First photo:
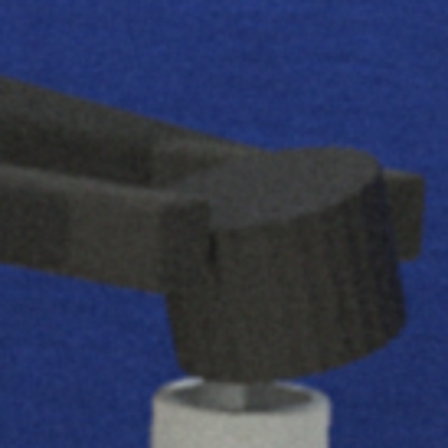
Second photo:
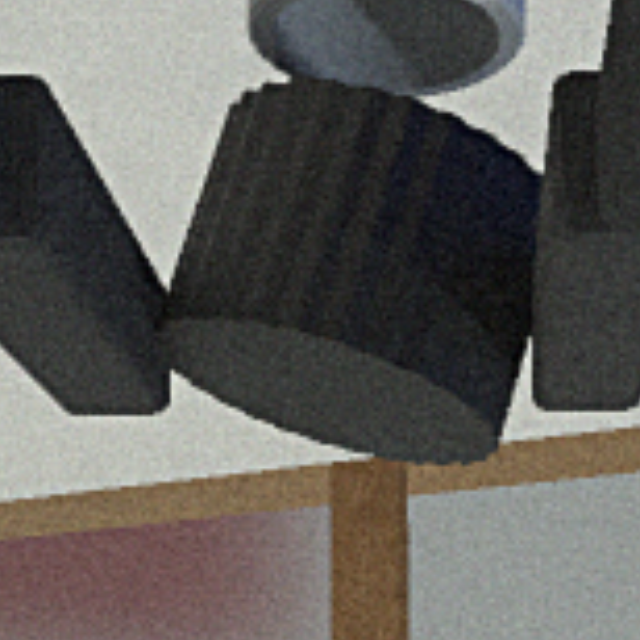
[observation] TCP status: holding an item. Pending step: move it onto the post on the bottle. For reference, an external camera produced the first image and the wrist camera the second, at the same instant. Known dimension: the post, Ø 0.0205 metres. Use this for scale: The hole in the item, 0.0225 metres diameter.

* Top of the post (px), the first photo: (241, 395)
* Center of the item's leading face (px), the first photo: (292, 339)
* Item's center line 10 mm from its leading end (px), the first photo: (276, 258)
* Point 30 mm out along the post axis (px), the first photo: (255, 138)
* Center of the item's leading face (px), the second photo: (395, 177)
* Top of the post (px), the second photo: (387, 39)
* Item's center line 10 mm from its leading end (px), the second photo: (358, 294)
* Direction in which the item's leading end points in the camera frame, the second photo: [0.27, -0.94, 0.19]
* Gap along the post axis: 7.7 mm
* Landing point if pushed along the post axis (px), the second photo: (394, 83)
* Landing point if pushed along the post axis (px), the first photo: (288, 404)
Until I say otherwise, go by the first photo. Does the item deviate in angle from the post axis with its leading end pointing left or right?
Right
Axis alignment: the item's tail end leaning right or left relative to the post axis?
Left
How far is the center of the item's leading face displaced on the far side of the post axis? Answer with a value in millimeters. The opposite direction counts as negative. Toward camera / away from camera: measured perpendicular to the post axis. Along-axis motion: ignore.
-4.6
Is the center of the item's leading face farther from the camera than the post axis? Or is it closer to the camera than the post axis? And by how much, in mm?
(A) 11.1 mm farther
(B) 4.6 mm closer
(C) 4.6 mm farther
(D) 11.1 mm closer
B
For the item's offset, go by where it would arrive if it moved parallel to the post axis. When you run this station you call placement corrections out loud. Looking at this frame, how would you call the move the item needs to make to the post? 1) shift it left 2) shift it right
1
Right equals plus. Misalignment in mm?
5.5 mm
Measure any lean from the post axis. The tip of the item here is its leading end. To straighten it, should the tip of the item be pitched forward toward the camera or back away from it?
The tip should be pitched forward toward the camera.
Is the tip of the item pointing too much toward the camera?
No
